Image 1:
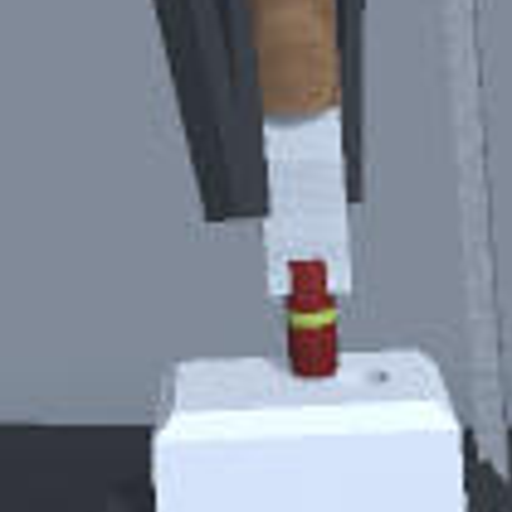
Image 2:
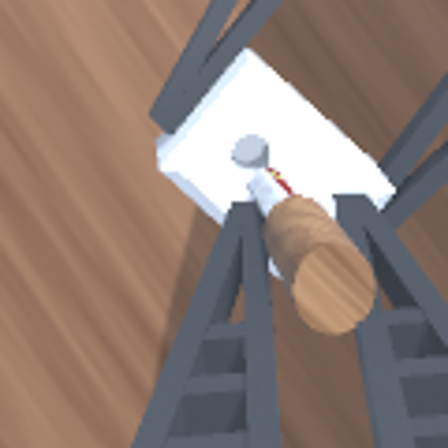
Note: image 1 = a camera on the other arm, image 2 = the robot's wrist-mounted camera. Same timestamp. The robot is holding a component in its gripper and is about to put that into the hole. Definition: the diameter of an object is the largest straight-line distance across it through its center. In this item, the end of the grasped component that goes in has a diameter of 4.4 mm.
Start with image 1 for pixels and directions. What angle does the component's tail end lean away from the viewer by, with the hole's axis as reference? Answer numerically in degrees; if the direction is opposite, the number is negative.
-3
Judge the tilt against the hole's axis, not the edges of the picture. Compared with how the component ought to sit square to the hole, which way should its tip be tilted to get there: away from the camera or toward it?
Toward it
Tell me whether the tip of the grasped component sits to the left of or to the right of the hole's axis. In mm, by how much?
3.8 mm left
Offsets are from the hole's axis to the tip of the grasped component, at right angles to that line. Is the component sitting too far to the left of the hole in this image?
Yes
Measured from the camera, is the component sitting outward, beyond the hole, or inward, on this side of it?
Outward
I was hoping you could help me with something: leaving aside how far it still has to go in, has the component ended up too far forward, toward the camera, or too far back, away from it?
back
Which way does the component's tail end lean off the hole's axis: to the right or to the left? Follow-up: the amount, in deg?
1° left
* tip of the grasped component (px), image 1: (315, 371)
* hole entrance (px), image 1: (359, 378)
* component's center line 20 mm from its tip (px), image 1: (298, 144)
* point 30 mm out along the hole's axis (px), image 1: (338, 31)
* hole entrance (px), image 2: (251, 154)
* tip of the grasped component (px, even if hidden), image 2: (266, 184)
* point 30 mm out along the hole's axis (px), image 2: (279, 220)
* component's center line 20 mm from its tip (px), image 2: (292, 224)
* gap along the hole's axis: 0.3 mm
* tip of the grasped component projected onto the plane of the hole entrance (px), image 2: (266, 183)
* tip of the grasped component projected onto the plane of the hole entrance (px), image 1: (315, 375)
